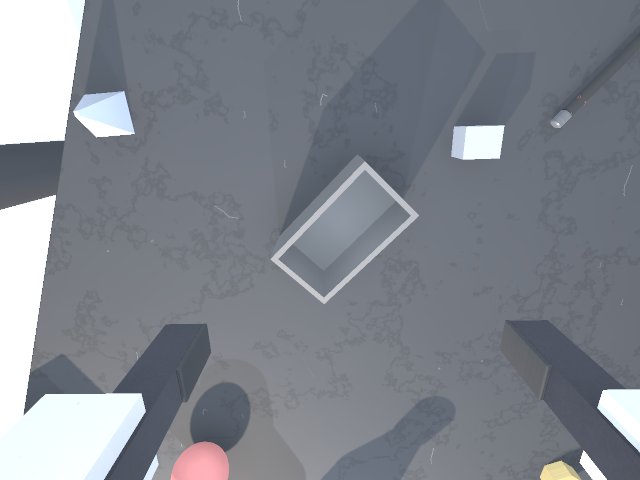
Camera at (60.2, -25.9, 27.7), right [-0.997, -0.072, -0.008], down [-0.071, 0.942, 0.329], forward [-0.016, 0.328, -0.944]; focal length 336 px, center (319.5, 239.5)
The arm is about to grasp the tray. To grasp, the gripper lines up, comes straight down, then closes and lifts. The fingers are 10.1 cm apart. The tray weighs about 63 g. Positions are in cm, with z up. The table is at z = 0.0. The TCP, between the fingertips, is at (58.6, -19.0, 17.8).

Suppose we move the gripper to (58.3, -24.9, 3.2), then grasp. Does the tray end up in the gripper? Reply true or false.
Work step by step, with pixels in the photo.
Open fingertips: (276, 140) and (422, 138)
Their height above the table: 3.2 cm
Way in: clear.
Between the pads: nothing. They close 0.7 cm to the side of it.
Answer: false
